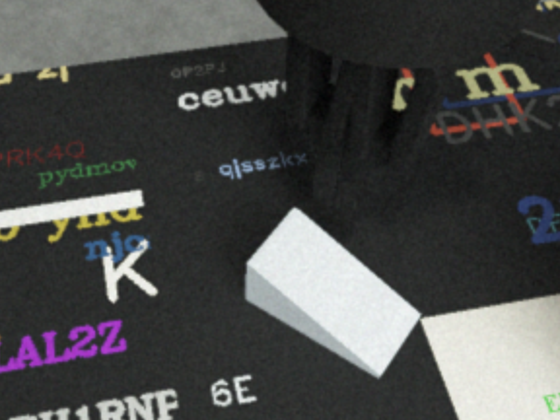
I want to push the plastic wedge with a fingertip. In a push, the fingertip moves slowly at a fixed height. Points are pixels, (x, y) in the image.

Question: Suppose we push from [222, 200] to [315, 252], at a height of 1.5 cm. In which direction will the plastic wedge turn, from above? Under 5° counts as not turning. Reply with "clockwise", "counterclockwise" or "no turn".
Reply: clockwise
